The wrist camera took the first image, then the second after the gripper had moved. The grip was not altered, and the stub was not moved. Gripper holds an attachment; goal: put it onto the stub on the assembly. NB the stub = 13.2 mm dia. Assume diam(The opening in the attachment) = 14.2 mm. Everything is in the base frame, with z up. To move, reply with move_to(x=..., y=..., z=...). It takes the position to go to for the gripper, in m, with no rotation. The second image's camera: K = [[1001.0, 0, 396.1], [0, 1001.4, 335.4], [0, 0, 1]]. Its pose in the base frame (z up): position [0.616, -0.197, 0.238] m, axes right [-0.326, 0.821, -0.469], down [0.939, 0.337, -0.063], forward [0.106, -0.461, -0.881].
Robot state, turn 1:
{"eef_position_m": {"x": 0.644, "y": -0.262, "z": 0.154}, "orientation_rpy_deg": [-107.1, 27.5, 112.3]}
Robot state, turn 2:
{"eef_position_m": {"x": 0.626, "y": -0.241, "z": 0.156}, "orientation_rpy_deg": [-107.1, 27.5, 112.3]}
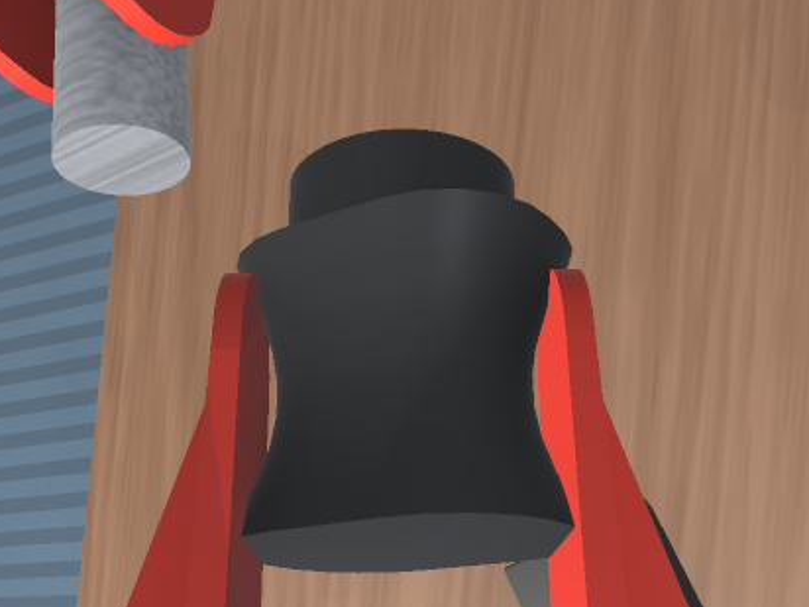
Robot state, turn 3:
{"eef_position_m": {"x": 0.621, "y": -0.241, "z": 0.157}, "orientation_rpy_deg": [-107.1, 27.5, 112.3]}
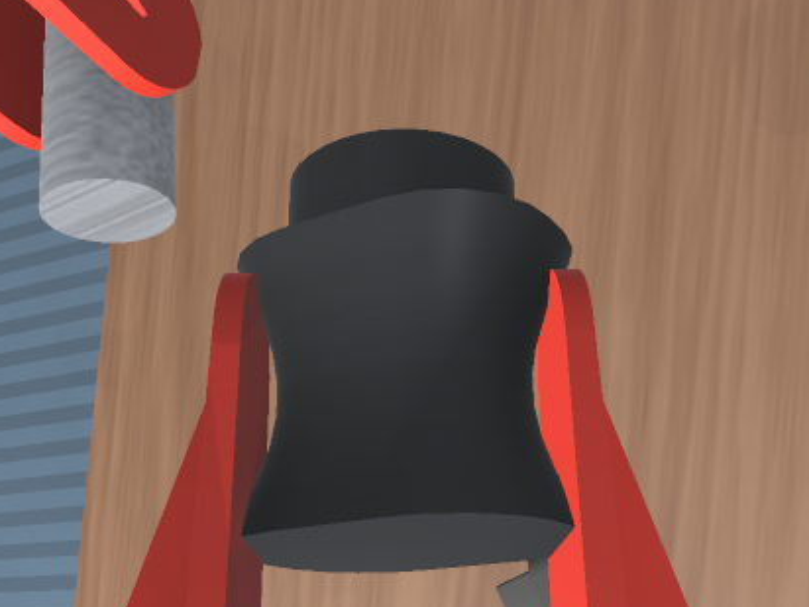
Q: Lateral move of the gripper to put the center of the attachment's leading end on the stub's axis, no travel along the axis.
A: move_to(x=0.634, y=-0.264, z=0.169)
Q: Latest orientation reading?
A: [-107.1, 27.5, 112.3]
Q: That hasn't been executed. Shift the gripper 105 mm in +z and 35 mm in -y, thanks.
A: move_to(x=0.621, y=-0.276, z=0.262)
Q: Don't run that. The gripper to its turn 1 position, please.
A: move_to(x=0.644, y=-0.262, z=0.154)
